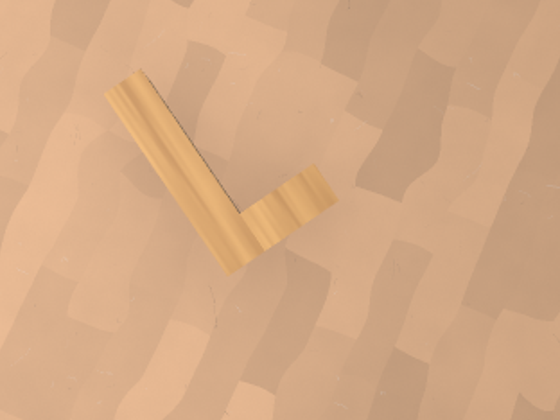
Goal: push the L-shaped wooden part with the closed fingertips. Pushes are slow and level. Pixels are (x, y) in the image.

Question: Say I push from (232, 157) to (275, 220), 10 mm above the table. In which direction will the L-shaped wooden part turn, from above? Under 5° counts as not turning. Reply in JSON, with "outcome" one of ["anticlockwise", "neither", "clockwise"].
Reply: {"outcome": "clockwise"}

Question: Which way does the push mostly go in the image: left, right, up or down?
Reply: down
